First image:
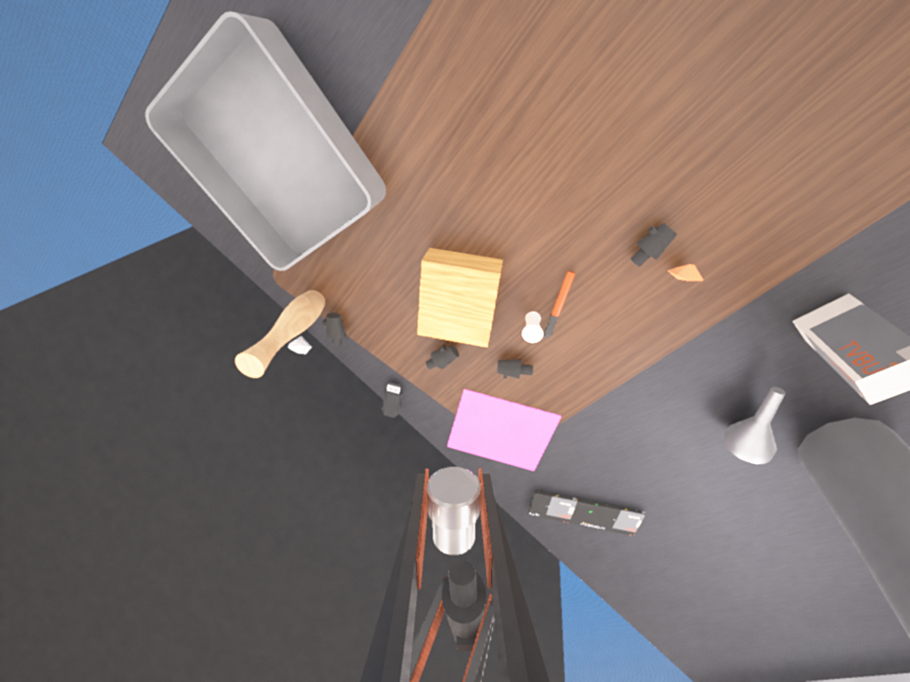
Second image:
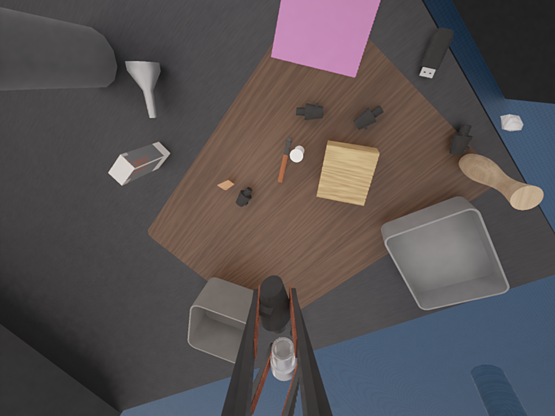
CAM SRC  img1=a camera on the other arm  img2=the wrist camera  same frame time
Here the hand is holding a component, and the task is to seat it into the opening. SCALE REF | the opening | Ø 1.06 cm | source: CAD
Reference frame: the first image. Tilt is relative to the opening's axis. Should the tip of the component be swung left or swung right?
It should be swung right.
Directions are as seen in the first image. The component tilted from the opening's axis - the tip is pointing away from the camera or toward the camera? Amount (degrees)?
Away, 1°
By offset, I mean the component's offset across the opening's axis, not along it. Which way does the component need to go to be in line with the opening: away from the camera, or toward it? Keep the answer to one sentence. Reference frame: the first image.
It needs to go toward the camera.
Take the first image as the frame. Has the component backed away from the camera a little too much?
Yes
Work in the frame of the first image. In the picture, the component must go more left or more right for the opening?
More left
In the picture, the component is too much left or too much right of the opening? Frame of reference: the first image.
Too much right
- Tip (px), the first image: [462, 572]
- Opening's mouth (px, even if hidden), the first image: [454, 536]
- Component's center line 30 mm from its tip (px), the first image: [466, 623]
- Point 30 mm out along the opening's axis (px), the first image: [454, 591]
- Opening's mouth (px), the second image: [283, 348]
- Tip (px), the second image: [278, 325]
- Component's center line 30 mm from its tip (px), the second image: [272, 292]
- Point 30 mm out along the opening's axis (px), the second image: [281, 319]
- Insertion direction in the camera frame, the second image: [0.04, 0.84, 0.54]
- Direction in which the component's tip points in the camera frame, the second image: [0.10, 0.84, 0.54]
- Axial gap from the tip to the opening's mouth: 0.0209 m
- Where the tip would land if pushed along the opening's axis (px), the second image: [279, 344]
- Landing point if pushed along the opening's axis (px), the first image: [462, 533]
